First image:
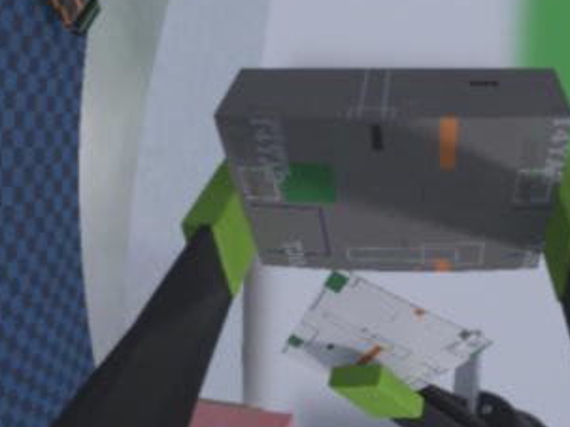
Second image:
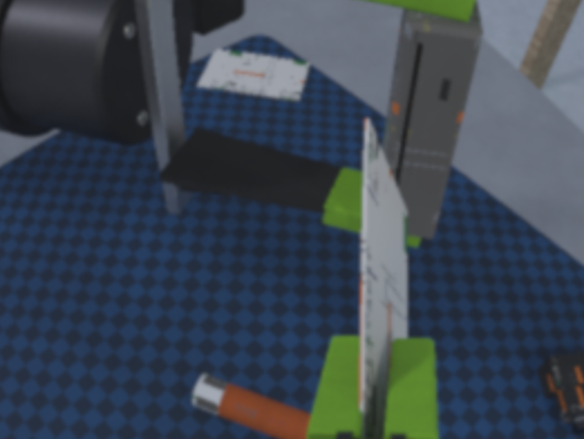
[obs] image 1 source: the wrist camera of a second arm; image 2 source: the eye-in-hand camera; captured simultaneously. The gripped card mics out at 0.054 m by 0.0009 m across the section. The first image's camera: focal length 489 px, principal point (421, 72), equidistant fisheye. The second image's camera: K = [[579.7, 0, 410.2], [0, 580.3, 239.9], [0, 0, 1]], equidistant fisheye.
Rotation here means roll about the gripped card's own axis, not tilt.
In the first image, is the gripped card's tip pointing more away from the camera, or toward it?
Toward
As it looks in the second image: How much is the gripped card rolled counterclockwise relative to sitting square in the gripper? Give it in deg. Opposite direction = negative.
+8
